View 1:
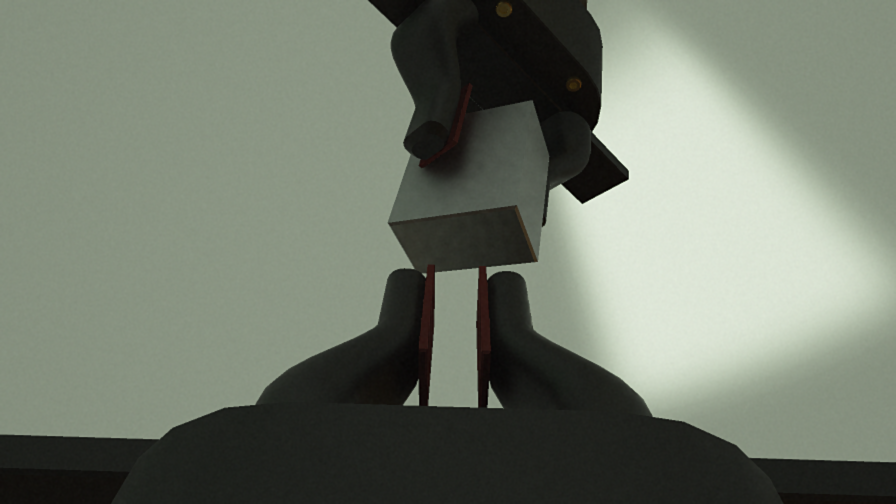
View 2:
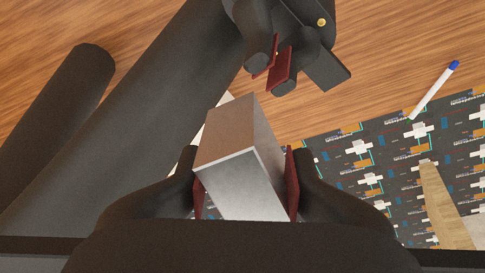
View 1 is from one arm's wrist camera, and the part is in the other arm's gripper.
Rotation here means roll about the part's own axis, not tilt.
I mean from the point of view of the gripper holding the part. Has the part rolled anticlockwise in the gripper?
yes
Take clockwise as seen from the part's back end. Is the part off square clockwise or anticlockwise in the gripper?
anticlockwise
